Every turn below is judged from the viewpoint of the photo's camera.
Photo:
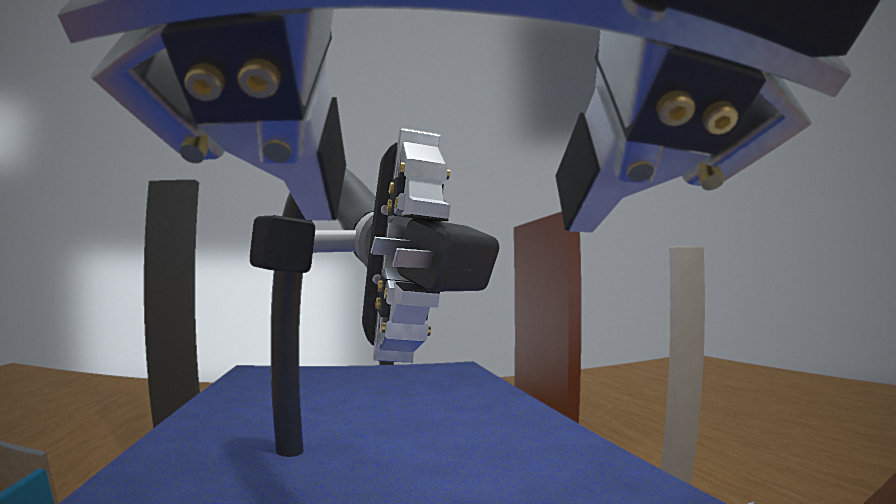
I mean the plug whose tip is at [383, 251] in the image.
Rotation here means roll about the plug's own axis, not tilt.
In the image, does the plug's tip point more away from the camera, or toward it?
Toward
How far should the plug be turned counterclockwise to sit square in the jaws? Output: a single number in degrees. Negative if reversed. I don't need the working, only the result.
+13
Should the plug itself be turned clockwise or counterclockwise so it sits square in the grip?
Counterclockwise
